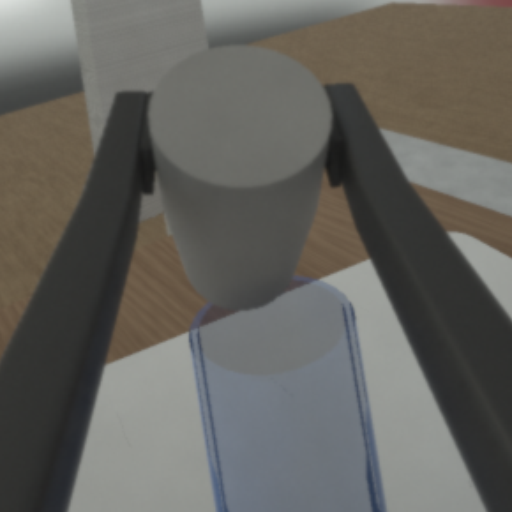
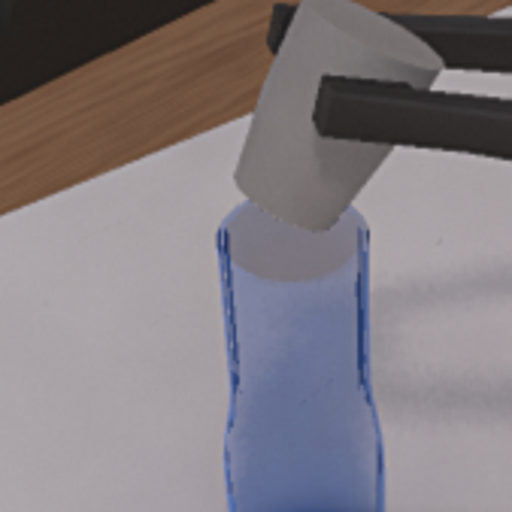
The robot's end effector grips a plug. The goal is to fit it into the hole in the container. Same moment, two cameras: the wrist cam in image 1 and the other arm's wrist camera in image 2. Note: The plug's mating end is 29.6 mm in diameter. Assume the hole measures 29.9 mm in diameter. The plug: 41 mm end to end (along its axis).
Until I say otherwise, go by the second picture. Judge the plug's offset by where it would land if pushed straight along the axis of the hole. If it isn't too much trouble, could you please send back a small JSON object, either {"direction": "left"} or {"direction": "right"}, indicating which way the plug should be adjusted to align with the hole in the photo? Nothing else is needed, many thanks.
{"direction": "right"}

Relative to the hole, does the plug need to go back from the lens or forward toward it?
Back from the lens, 4.5 mm.

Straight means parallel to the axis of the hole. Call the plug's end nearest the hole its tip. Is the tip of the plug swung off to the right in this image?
No.

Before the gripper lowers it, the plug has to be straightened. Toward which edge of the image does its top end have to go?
Left

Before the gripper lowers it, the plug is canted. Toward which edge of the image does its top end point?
Right

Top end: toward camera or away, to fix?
toward

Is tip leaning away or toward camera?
toward

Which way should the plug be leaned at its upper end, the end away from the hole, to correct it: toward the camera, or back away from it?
Toward the camera
